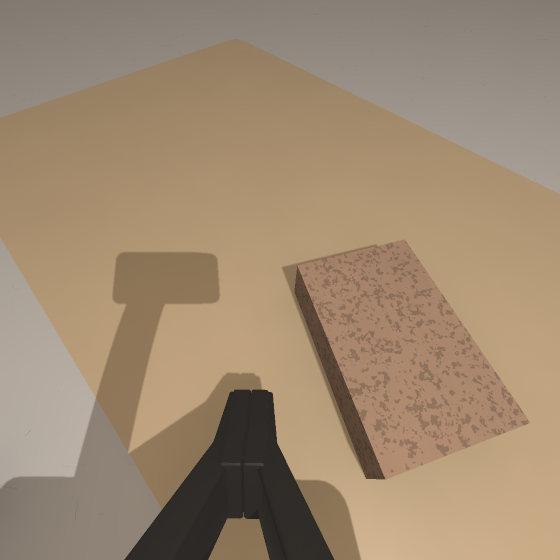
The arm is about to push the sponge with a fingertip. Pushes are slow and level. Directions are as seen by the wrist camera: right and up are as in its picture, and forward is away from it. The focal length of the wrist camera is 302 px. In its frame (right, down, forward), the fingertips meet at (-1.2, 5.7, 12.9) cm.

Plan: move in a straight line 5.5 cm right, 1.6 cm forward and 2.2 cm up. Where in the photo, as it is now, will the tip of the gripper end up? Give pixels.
(369, 352)

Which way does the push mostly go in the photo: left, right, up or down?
right

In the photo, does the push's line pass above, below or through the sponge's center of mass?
Through it

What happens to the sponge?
It slides along with almost no turn.

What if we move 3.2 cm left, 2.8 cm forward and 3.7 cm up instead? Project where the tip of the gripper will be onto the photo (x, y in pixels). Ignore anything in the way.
(194, 318)

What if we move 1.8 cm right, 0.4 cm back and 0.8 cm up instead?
(293, 397)
